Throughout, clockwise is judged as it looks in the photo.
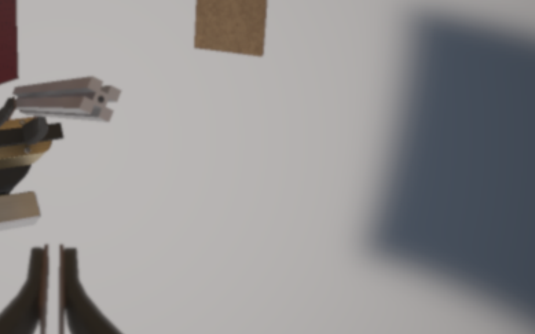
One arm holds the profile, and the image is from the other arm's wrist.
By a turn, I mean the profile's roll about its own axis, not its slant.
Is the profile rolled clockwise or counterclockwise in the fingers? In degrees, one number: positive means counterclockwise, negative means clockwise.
-29
